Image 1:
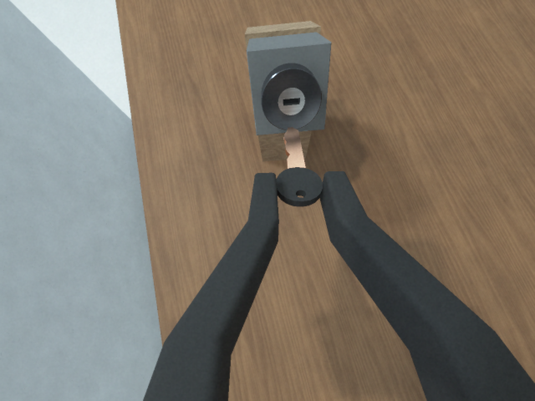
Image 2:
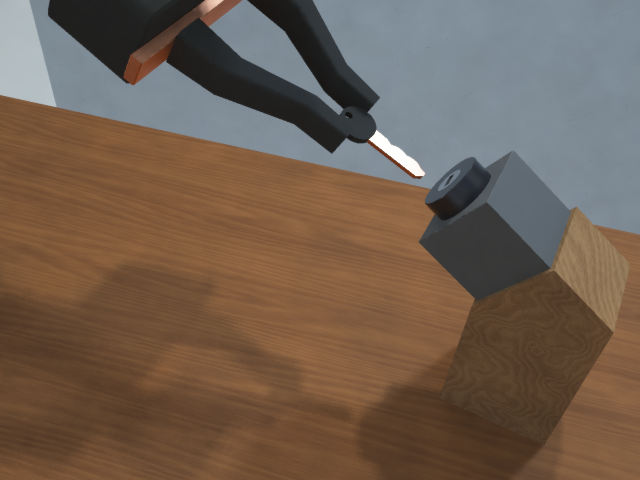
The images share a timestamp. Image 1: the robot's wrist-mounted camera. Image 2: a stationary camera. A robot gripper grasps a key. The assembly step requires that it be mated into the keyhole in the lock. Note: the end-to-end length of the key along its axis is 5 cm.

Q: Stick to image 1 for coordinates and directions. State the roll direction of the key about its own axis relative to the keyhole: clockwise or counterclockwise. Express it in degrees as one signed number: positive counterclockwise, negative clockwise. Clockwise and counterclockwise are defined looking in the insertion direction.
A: -4
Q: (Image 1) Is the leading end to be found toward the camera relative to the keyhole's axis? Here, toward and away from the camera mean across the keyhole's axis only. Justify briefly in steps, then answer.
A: Image 1: leading end at [289, 129], keyhole at [291, 101]
Image 2: leading end at [422, 176], keyhole at [449, 180]
Let g be the gap along the axis, d the offset away from image 1's camera, and s the offset to the right in image 1
s ≈ -4.1 mm
In image 1 it looks 12.4 mm out along the axis: 0.33 g + 0.94 d + 0.04 s = 12.4
In image 2 it looks 10.2 mm out along the axis: 0.97 g + 0.1 d - 0.21 s = 10.2
Solving: g = 8.6 mm, d = 10.4 mm
Answer: No
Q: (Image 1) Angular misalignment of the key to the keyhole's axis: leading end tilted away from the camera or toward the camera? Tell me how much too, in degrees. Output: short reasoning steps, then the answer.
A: If it were straight, the key would be seen about 25° from end-on
It's seen about 35° from end-on
Its back end leans 35 - 25 = 10° away from the camera, so its leading end points toward the camera
Answer: 10 degrees toward
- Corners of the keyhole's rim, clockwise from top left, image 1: [282, 99], [299, 97], [299, 104], [283, 105]
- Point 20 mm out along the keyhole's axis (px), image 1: [295, 116]
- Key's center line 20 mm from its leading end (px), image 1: [293, 154]
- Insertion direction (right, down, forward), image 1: [-0.02, -0.65, 0.76]
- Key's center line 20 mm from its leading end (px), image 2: [390, 150]
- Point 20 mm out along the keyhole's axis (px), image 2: [420, 150]
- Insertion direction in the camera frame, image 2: [0.71, 0.69, 0.16]
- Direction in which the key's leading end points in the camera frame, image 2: [0.79, 0.61, 0.03]
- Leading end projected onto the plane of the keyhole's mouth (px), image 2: [434, 188]
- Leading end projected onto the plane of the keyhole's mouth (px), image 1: [288, 122]
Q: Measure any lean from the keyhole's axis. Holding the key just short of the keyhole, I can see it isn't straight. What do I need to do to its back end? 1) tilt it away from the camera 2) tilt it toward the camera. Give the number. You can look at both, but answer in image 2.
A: 2
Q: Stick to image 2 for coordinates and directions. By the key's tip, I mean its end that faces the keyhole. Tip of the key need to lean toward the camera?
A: No
